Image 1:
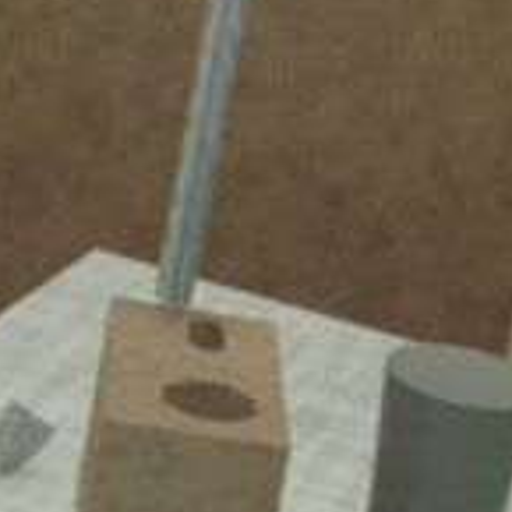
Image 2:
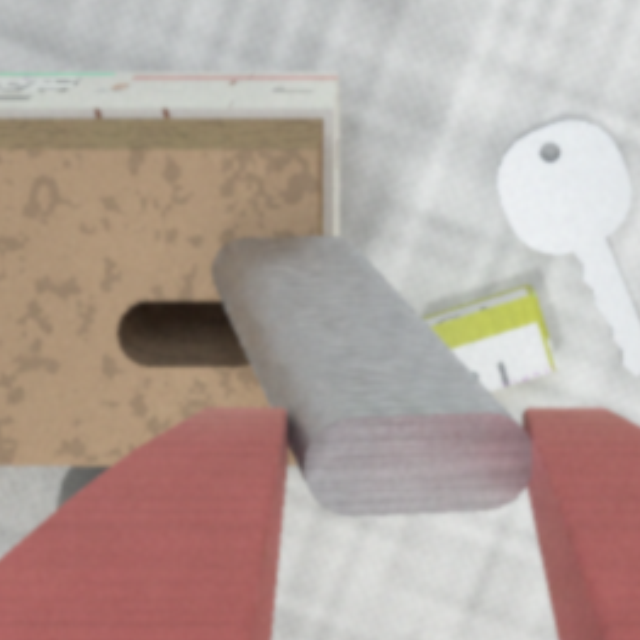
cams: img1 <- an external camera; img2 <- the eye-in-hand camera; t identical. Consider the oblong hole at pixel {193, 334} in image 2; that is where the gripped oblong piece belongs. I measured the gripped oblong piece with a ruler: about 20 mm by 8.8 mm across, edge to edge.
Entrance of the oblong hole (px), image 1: (207, 335)
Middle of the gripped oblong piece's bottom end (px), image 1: (173, 297)
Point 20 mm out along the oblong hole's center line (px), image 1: (221, 259)
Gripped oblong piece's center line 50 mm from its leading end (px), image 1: (209, 102)
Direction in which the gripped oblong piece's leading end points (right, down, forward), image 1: [-0.18, 0.98, 0.01]
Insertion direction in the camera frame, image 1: [-0.18, 0.97, 0.16]
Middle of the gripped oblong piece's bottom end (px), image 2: (288, 270)
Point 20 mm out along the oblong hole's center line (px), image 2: (181, 364)
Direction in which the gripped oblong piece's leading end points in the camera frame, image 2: [-0.15, -0.24, 0.96]
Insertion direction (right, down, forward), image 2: [0.00, -0.23, 0.97]
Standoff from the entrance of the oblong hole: 3.6 mm
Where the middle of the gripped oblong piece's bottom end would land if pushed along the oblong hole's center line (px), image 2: (289, 265)
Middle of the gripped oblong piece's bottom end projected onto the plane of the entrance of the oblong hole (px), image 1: (170, 310)
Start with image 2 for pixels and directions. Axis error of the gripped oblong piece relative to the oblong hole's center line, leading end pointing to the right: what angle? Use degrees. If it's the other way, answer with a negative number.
-8
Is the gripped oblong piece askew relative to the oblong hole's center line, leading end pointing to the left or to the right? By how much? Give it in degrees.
Left, 8 deg
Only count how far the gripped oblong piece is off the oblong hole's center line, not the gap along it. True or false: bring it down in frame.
True
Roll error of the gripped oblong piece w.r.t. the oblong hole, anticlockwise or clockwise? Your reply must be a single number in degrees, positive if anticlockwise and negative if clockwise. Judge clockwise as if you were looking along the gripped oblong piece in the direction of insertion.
0
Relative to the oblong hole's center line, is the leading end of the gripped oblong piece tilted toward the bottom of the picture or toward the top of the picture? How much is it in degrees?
Up, 1 deg
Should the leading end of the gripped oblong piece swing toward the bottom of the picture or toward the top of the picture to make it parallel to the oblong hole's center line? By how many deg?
Down, 1 deg
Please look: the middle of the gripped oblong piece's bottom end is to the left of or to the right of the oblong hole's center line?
Right
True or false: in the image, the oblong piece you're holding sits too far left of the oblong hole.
False
